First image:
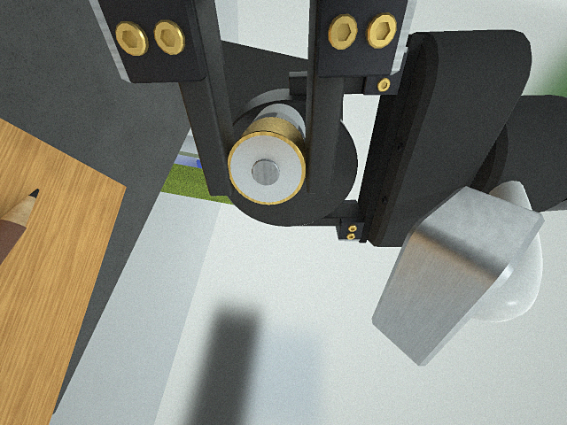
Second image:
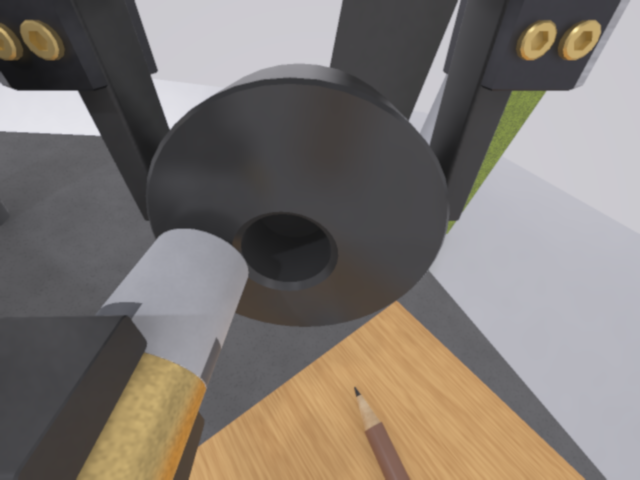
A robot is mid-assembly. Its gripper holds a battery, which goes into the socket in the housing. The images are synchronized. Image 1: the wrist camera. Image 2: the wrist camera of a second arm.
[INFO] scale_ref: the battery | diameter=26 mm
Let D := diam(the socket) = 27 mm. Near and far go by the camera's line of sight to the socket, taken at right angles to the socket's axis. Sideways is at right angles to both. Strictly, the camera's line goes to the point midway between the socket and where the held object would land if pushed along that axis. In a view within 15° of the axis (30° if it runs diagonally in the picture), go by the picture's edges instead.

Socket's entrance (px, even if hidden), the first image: (280, 169)
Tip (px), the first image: (279, 131)
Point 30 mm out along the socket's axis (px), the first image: (278, 198)
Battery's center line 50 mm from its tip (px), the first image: (265, 171)
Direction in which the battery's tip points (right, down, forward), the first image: [0.08, -0.55, 0.83]
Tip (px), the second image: (203, 263)
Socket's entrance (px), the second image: (285, 256)
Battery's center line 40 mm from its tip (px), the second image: (105, 435)
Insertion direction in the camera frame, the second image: [0.00, -0.62, 0.78]
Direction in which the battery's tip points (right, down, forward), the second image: [0.08, -0.67, 0.74]
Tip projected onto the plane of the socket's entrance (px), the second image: (207, 255)
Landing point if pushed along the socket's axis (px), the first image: (279, 129)
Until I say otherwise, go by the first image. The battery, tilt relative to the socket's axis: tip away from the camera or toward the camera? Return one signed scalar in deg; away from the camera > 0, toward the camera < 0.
4
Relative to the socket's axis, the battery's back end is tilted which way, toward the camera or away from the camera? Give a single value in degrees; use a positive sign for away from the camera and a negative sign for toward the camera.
-4
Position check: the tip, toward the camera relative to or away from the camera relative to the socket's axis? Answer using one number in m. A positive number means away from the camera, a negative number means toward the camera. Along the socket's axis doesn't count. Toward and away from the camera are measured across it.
-0.023
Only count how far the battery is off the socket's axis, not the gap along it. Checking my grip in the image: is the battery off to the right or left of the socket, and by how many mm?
Left, 2 mm
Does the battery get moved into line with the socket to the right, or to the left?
right
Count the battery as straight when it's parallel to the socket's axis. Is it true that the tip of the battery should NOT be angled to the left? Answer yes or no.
no
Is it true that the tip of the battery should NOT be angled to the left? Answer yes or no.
no
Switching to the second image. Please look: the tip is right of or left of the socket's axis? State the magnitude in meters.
Left, 0.021 m
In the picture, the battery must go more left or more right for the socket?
More right
